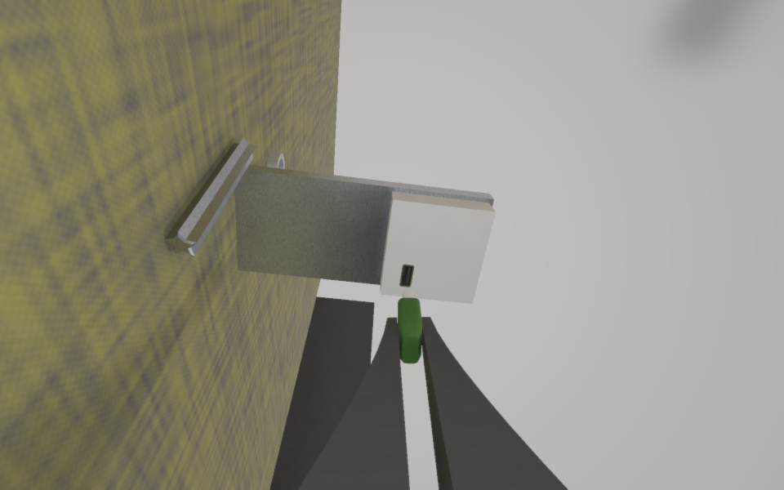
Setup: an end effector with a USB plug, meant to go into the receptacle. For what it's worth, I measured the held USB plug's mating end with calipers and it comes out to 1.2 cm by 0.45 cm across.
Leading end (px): (407, 300)
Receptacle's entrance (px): (406, 275)
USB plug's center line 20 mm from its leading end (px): (409, 327)
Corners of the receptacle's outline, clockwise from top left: (403, 265), (413, 266), (409, 286), (400, 285)
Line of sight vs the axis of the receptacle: 29°
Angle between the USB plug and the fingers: 2°
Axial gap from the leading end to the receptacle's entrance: 0.0385 m
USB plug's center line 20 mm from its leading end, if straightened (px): (410, 328)
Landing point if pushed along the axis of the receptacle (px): (403, 261)
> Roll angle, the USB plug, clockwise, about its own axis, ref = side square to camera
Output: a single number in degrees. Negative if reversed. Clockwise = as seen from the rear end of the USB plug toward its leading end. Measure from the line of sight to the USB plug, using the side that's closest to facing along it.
4
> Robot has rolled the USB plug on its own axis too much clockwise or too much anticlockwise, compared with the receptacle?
anticlockwise
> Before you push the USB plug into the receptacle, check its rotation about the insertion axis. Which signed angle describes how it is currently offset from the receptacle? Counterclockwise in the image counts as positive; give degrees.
+7°
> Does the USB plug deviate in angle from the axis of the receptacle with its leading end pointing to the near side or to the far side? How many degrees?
1° to the far side
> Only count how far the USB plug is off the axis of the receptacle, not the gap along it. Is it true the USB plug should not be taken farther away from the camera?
No
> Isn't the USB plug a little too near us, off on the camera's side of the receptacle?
Yes
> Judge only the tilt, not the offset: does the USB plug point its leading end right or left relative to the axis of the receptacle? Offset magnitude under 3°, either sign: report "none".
none
